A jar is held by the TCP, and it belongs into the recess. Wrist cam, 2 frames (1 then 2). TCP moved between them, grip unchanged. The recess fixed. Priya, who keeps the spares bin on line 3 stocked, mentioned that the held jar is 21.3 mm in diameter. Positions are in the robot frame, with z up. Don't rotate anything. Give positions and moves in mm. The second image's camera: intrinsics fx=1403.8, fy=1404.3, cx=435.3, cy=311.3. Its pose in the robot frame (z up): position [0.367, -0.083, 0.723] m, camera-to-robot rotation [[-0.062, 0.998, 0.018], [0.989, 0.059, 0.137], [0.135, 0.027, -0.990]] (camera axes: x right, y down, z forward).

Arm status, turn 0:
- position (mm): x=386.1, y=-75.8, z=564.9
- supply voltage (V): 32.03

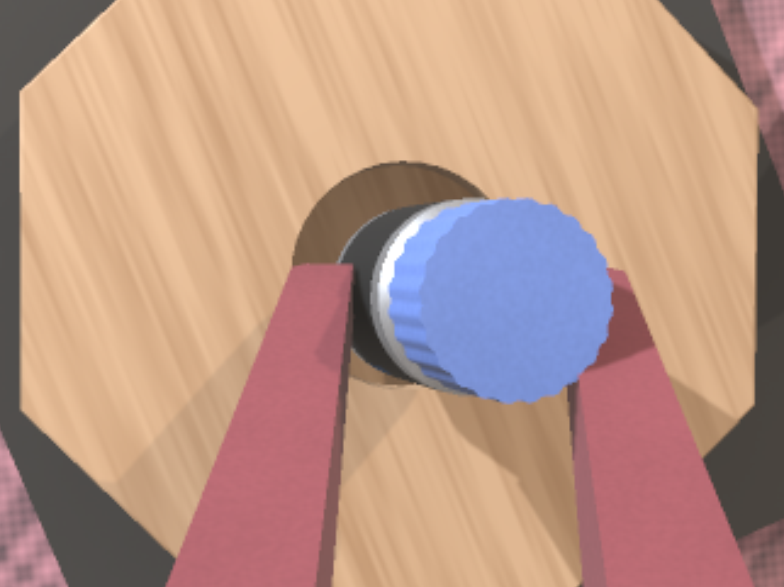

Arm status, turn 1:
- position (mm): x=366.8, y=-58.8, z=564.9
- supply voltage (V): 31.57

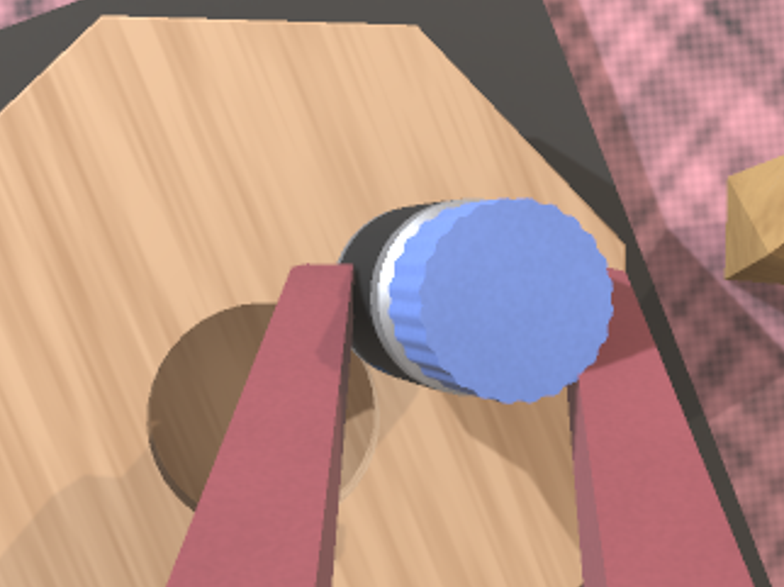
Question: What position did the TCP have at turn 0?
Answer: x=386.1, y=-75.8, z=564.9
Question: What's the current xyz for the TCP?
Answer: x=366.8, y=-58.8, z=564.9
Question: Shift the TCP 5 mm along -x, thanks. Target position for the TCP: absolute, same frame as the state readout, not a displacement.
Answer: x=361.8, y=-58.8, z=564.9
